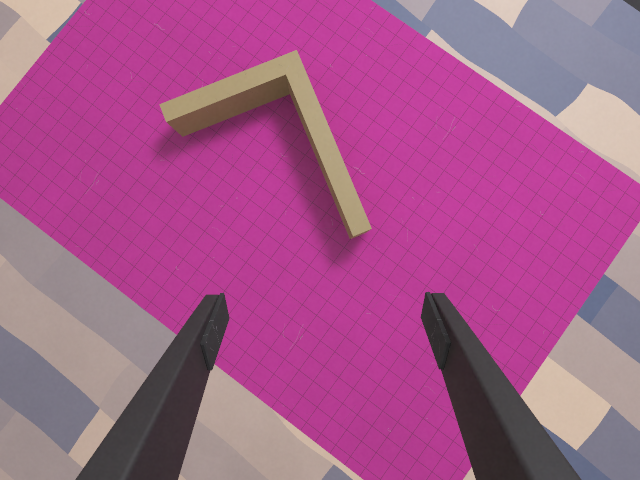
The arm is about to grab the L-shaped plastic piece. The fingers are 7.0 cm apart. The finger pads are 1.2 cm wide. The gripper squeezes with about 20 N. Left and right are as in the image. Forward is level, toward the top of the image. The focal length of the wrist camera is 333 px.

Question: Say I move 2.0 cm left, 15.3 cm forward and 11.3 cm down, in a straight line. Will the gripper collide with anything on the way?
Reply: Yes
